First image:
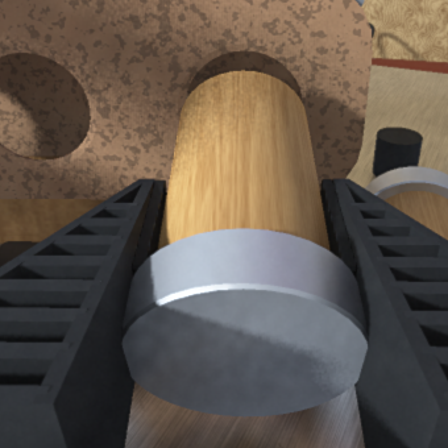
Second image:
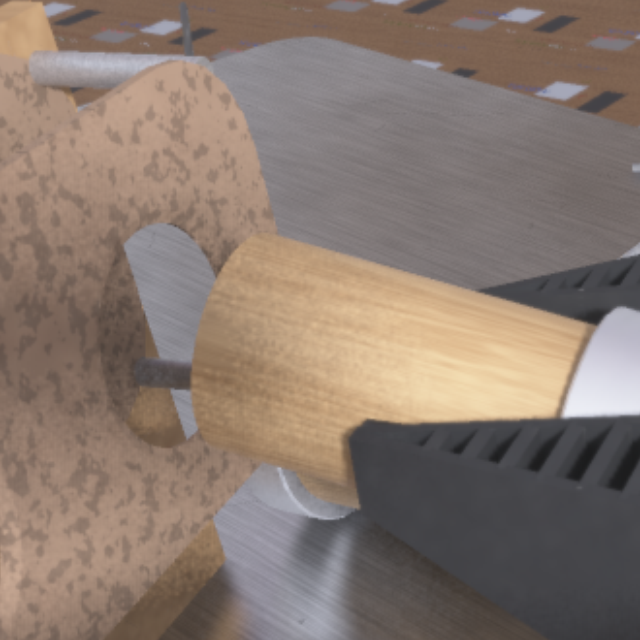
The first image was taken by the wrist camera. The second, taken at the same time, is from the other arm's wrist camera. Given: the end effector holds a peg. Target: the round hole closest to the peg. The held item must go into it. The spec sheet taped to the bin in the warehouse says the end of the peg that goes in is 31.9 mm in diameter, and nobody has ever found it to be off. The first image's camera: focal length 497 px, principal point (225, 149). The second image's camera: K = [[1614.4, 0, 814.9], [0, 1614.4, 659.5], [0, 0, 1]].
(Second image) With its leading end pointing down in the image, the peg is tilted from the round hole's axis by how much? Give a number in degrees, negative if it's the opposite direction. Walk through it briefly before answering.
Leading end at (246, 342)
30 mm back along its center line: (444, 399)
If it were straight, that would be at (440, 357)
The difference has a component of 42.4 px down in the image
At about 7.14 px/mm, that's 42.4 / 7.14 = 5.9 mm
Its tail end leans asin(5.9 / 30) = 11° that way, so its leading end points up in the image
Answer: -11
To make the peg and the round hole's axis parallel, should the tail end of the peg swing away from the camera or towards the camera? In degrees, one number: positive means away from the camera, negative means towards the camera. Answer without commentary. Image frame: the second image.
-7
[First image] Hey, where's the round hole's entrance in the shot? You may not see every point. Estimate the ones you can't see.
(243, 109)
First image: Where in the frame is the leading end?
(243, 126)
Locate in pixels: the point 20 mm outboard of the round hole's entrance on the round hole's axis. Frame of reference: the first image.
(243, 140)
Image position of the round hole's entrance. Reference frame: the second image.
(174, 337)
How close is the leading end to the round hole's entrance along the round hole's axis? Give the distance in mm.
11.8 mm
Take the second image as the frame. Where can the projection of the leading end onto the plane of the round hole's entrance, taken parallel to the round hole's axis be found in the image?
(173, 337)
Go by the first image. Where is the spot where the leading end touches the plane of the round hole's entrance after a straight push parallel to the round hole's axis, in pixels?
(243, 109)
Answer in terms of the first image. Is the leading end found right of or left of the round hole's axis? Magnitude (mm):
Left, 0.2 mm
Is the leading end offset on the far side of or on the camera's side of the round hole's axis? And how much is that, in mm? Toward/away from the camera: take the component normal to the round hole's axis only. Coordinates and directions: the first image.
Camera's side, 0.1 mm
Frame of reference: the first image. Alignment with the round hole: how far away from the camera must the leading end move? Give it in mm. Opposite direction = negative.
0.1
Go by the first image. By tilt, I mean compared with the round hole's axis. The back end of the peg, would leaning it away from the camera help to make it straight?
No
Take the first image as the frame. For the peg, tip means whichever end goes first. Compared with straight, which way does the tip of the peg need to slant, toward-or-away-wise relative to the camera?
Away from the camera
